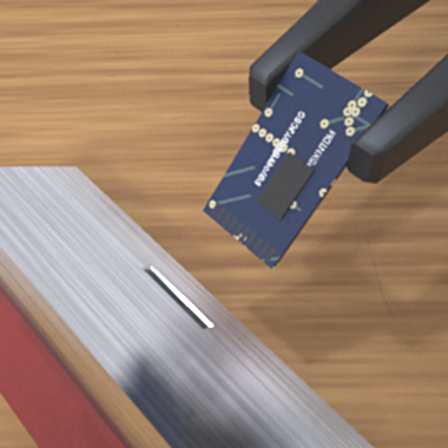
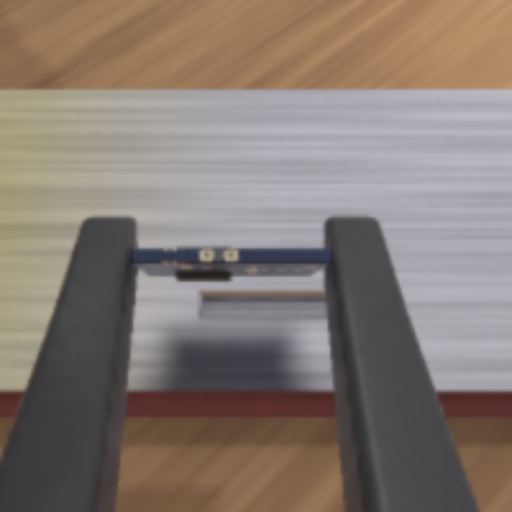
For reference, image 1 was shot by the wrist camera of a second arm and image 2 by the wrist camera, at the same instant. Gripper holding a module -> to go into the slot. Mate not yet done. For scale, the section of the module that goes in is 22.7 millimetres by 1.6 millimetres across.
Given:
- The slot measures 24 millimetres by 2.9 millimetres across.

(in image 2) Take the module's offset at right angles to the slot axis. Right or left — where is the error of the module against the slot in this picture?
Left

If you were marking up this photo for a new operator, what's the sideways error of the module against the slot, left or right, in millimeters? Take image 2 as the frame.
Left, 8 mm

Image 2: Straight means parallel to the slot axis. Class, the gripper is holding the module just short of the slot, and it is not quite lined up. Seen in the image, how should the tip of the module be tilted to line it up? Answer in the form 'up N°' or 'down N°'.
down 10°
